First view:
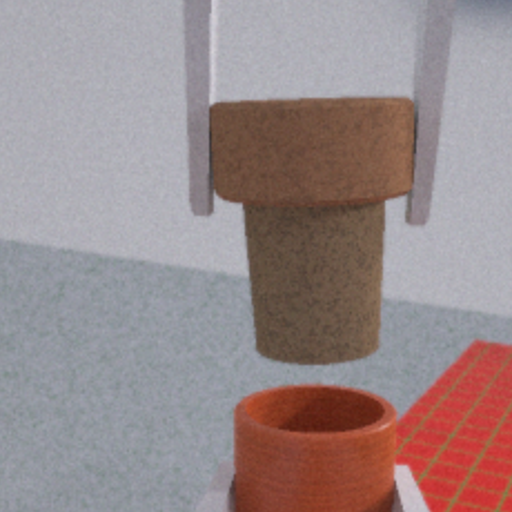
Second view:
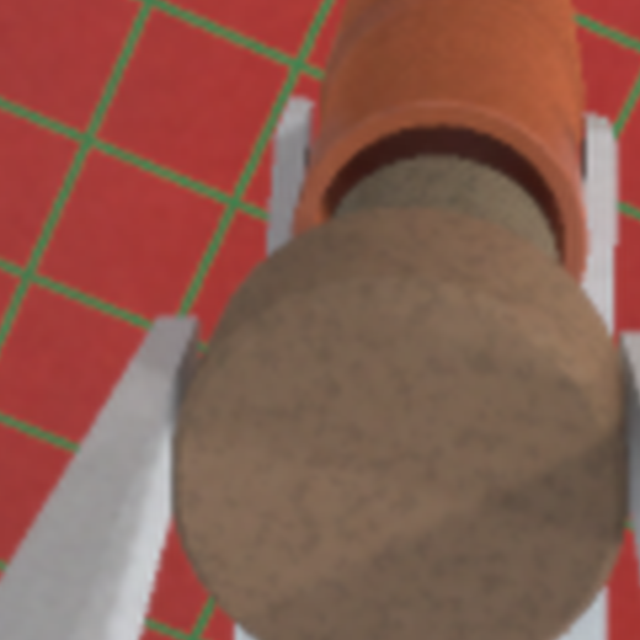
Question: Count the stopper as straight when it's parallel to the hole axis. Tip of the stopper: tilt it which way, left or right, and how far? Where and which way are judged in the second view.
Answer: 2° to the left

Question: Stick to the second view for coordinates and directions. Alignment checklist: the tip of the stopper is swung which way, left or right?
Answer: right

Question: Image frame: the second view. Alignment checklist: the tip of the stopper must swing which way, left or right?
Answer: left

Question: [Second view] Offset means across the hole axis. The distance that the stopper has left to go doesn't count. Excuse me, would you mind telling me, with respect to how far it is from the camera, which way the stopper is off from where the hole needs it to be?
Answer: Too near the camera

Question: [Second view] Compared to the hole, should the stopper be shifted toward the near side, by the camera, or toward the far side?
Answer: Toward the far side, 1.9 mm.

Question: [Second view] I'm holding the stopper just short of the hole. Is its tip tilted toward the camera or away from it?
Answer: Toward the camera.

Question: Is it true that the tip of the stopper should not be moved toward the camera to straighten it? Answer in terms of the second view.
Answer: Yes

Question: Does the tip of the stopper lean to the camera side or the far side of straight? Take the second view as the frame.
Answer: It leans to the camera side, by 2°.
